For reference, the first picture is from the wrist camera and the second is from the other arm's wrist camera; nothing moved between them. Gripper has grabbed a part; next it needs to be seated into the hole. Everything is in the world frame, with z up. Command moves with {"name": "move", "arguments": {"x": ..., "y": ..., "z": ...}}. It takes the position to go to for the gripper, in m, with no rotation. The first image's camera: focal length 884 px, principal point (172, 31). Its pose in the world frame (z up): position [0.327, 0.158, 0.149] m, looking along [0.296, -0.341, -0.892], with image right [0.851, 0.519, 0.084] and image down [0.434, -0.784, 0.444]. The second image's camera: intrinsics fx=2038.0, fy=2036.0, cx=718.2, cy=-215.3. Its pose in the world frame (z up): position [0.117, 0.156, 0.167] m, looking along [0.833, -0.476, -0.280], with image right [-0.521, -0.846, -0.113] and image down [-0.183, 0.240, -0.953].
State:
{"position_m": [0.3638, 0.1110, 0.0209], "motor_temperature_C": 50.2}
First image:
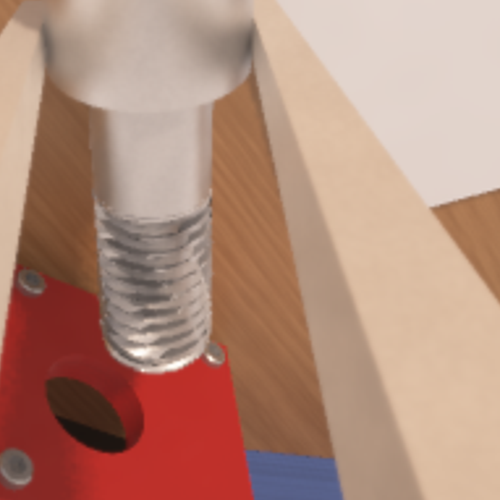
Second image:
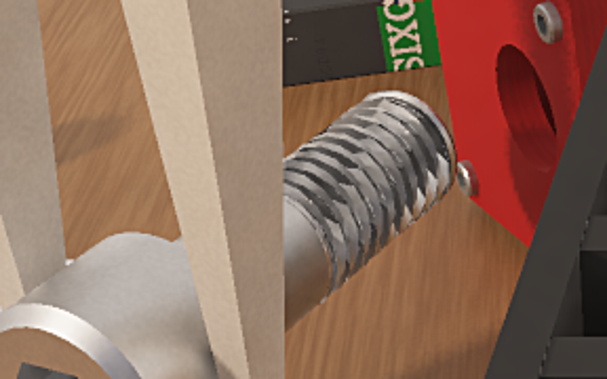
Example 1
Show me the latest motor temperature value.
50.2 C
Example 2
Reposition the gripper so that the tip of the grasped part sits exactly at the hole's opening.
{"name": "move", "arguments": {"x": 0.3625, "y": 0.0910, "z": 0.0208}}
